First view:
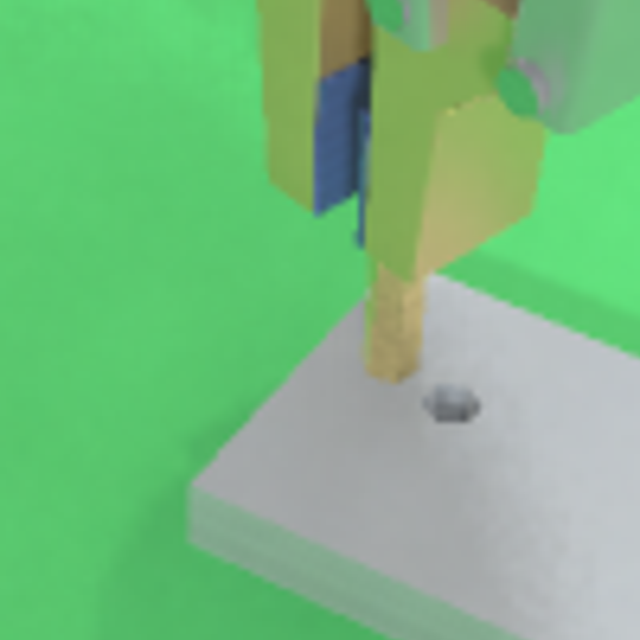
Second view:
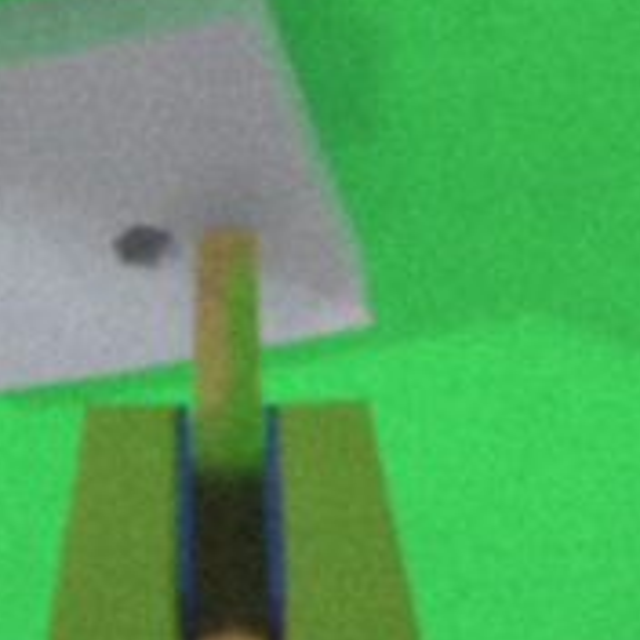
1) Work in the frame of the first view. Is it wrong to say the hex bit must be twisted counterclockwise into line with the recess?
No
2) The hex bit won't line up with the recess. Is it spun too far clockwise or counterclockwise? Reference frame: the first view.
It's spun 16° too far clockwise.
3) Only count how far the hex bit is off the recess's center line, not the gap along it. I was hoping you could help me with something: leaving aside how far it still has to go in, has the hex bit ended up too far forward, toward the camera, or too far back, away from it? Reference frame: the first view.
back
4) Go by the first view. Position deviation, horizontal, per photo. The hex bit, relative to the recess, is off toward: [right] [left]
Left
